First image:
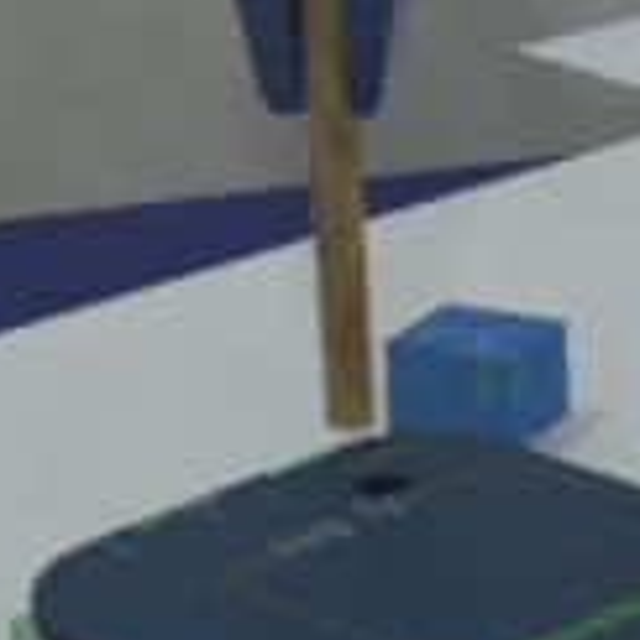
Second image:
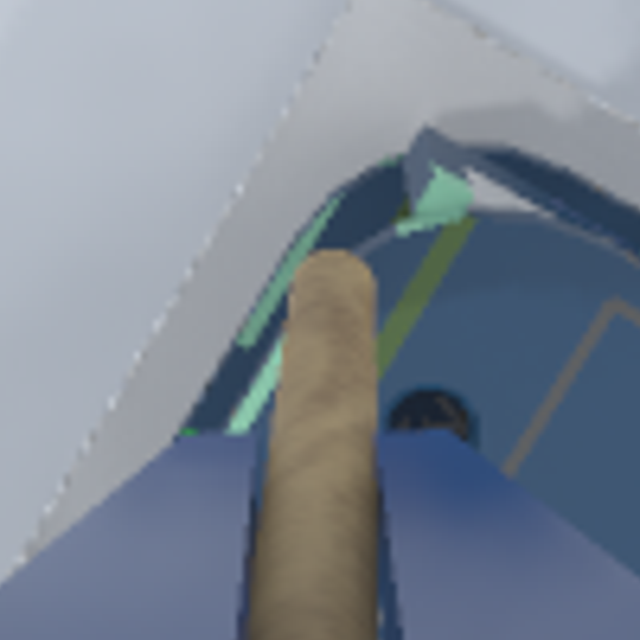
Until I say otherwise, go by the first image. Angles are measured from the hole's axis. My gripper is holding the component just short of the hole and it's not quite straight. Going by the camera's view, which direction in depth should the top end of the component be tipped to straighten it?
Toward the camera

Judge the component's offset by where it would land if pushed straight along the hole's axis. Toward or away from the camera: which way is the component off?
Away from the camera

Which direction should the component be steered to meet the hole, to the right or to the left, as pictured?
It should be steered to the right.

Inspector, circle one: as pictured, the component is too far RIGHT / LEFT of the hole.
Left
